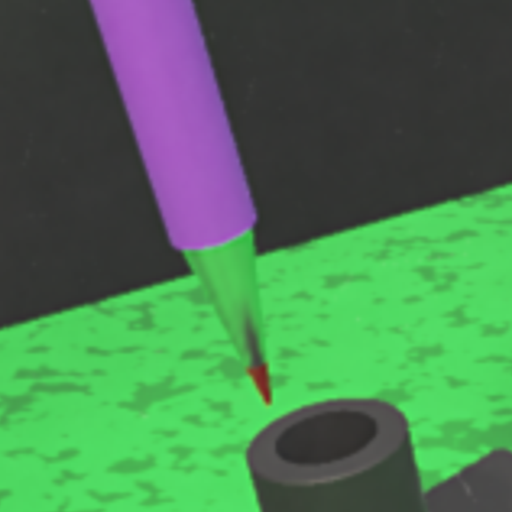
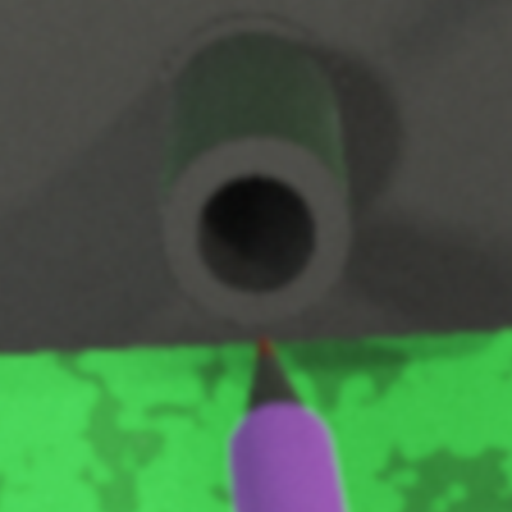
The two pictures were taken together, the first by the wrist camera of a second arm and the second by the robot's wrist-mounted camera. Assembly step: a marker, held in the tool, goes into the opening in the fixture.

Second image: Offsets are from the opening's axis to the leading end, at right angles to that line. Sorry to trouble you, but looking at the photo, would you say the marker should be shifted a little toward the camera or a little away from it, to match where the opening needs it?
toward
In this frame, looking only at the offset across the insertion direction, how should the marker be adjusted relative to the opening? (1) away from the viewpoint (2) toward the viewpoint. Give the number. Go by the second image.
2
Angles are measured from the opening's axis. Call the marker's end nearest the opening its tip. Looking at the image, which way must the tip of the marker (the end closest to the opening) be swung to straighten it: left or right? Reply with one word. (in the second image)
right
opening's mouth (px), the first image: [326, 437]
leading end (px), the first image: [268, 403]
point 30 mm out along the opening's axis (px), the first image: [281, 254]
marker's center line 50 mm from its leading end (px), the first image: [173, 101]
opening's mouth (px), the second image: [256, 235]
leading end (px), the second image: [263, 341]
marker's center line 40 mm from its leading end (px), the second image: [286, 492]
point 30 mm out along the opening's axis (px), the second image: [259, 338]
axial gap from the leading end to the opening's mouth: 1.9 mm
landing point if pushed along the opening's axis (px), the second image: [263, 335]
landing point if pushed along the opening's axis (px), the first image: [271, 414]
